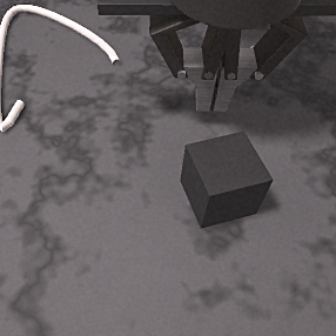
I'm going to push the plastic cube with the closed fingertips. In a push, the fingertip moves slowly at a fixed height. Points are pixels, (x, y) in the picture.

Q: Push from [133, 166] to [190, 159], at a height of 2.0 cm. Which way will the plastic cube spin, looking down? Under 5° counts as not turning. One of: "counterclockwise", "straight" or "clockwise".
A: clockwise
